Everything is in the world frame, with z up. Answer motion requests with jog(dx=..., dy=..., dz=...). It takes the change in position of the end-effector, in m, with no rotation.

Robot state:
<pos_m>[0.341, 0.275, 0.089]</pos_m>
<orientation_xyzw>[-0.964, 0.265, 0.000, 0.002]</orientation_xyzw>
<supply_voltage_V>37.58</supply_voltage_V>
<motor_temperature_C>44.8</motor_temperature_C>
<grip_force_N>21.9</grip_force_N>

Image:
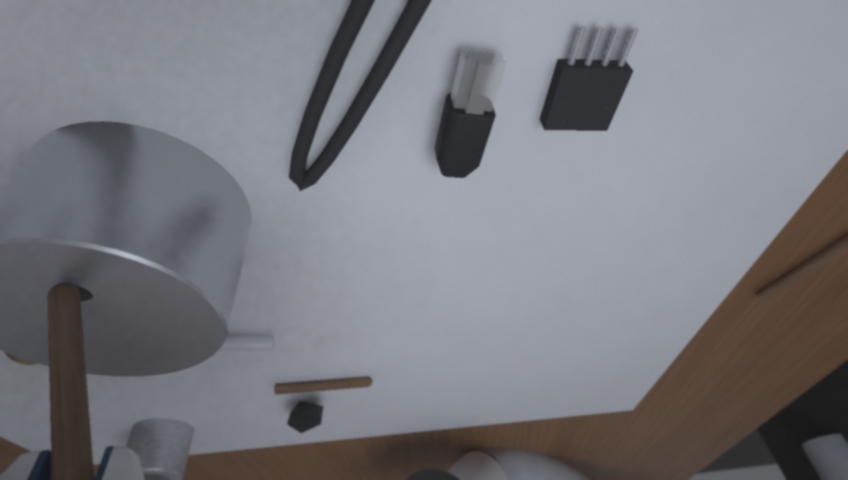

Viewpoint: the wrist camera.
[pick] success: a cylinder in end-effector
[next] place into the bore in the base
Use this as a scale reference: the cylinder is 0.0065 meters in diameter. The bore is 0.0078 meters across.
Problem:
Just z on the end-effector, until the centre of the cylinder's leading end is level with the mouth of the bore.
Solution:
jog(dx=0.000, dy=0.000, dz=0.000)
